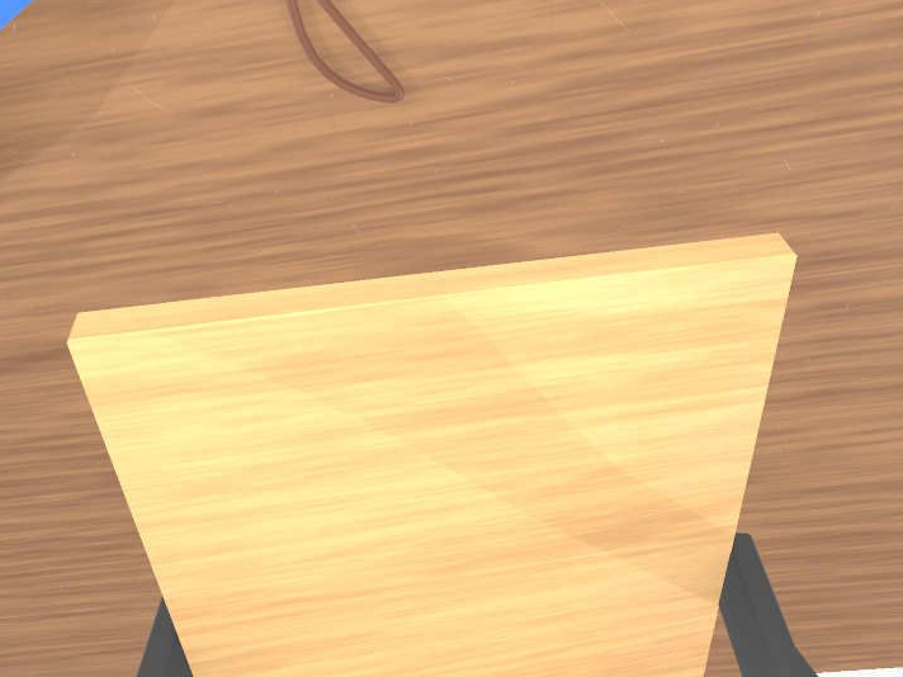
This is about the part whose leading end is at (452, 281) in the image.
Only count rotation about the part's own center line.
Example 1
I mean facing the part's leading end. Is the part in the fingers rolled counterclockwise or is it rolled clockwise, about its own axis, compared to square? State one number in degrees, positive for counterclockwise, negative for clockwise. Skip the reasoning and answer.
6.4

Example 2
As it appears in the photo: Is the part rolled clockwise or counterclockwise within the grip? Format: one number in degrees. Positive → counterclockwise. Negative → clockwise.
6.4

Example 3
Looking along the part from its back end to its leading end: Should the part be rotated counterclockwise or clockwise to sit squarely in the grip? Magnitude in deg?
Counterclockwise, 6.4°
